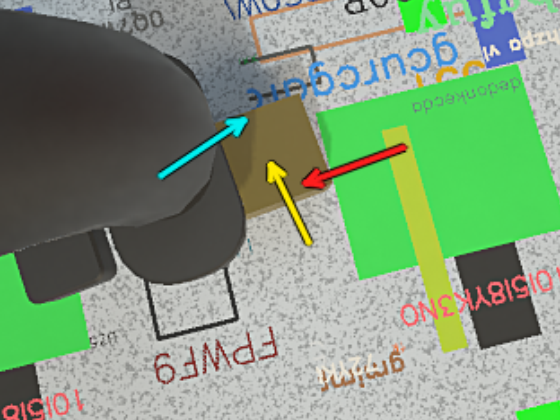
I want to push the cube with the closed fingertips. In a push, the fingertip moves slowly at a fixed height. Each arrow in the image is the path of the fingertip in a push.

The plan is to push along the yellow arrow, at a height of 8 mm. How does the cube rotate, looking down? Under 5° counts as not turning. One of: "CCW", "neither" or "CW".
neither
